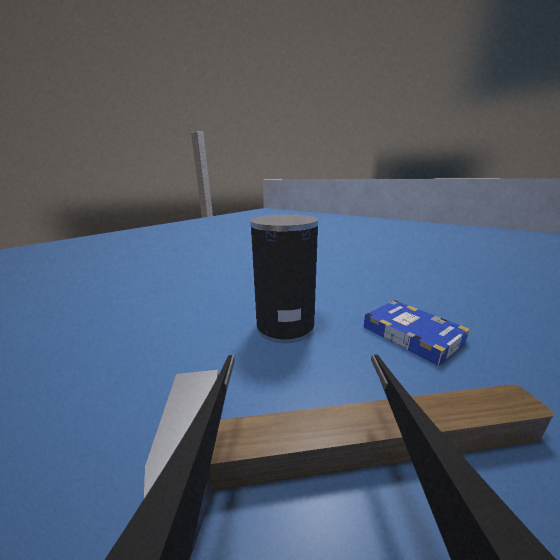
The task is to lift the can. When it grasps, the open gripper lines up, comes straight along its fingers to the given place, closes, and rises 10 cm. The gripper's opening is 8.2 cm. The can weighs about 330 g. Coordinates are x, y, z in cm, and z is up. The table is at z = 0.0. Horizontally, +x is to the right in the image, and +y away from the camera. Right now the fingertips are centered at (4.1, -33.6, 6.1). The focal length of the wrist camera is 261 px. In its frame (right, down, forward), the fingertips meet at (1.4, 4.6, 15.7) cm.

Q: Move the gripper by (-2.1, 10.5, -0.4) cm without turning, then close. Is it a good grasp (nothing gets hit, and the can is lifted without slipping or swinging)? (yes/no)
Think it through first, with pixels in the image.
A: Open fingertips: (230, 291) and (314, 290)
Their height above the table: 5.7 cm
Way in: clear.
The fingers overlap it by 0.6 cm from their tips.
They meet a corner or a slope.
That's too steep for friction to hold.
Answer: no

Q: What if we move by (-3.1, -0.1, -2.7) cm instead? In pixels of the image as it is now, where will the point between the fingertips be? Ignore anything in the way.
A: (254, 393)

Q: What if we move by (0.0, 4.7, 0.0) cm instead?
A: (297, 317)
